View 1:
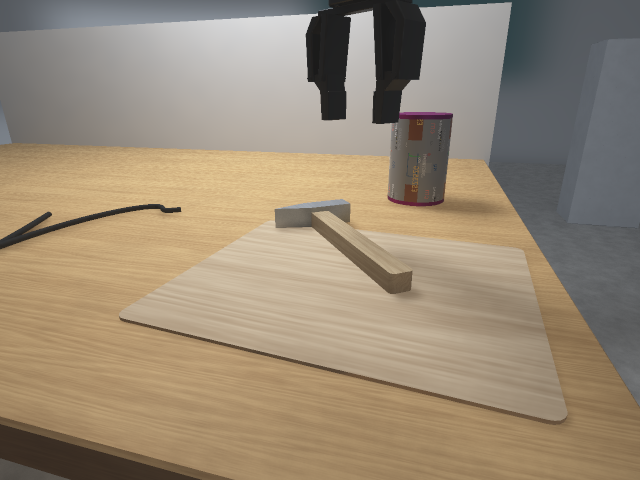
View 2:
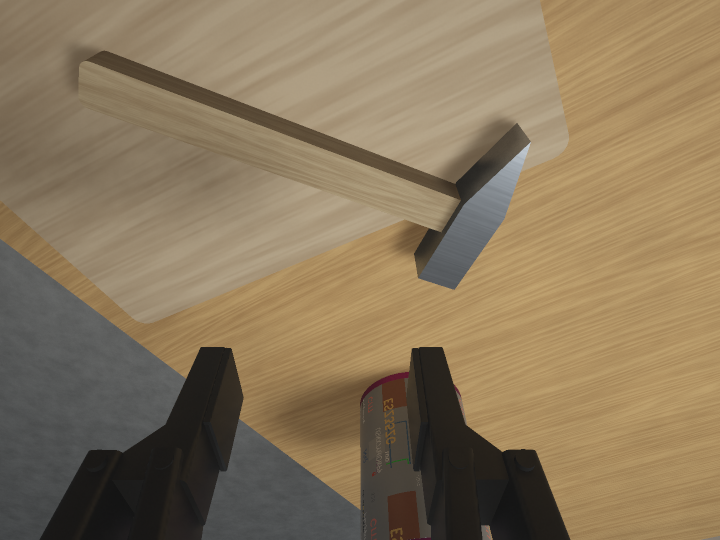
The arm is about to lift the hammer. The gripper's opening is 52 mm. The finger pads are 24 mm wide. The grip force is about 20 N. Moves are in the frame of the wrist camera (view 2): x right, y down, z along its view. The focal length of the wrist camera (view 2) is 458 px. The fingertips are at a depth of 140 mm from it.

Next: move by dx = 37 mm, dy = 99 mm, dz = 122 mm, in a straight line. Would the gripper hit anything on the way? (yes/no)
yes

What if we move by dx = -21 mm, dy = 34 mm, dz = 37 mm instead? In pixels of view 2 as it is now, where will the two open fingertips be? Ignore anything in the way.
(208, 439) and (343, 439)

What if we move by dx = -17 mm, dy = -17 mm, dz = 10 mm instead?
(195, 313) and (354, 313)

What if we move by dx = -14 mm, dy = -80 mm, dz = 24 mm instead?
(217, 133) and (362, 134)

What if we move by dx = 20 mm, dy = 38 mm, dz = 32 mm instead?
(315, 455) and (454, 455)

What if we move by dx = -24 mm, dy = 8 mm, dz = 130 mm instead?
(256, 337) and (344, 337)

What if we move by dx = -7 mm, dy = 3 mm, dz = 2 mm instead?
(218, 381) and (386, 381)

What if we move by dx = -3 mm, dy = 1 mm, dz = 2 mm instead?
(228, 375) and (397, 375)

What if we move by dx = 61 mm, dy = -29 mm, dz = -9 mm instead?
(444, 278) and (626, 278)
